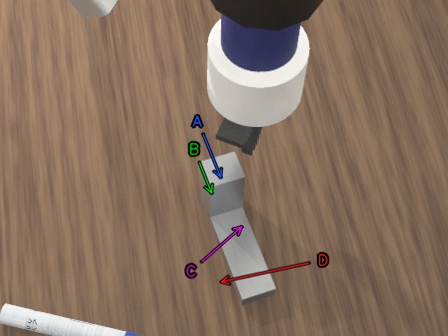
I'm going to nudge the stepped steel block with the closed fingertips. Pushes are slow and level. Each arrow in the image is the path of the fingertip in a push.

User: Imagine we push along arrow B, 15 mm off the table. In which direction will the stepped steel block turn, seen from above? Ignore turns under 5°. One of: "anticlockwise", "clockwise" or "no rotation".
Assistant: no rotation
